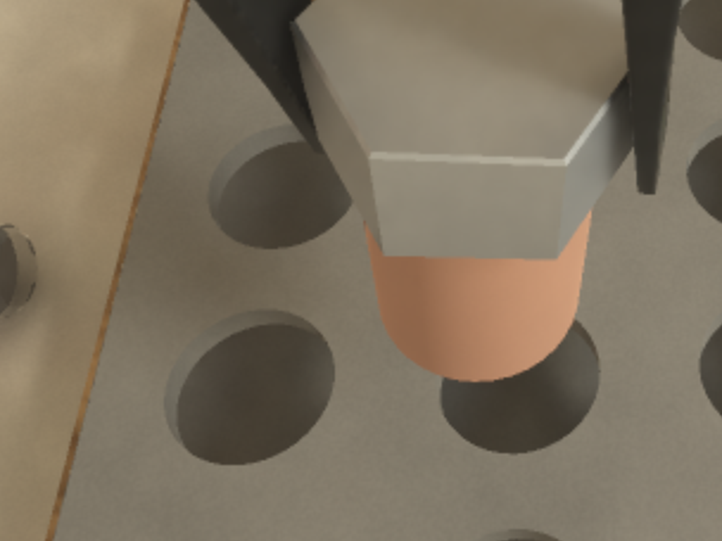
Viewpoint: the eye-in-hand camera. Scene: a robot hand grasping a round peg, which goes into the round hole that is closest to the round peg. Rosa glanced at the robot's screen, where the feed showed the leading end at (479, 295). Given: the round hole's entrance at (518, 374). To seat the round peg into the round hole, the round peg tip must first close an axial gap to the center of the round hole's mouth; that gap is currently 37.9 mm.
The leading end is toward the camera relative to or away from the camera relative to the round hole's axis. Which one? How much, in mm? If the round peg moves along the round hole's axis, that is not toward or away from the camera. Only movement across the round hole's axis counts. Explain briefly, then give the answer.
Leading end at (479, 295), round hole at (518, 374)
Gap along the axis ≈ 37.9 mm
Pushed straight in, it lands at (506, 392)
Its miss has a component of 14.5 px toward the camera
Scale that way ≈ 5.19 px/mm
Offset = 14.5 / 5.19 = 2.8 mm
Answer: toward, 2.8 mm

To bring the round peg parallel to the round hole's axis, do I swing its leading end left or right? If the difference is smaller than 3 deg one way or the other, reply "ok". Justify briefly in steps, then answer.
Leading end at (479, 295)
50 mm back along its center line: (477, 91)
If it were straight, that would be at (423, 89)
The difference has a component of 52.0 px right
At about 9.13 px/mm, that's 52.0 / 9.13 = 5.7 mm
Its tail end leans asin(5.7 / 50) = 7° that way, so its leading end points left
Answer: right
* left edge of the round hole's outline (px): (437, 397)
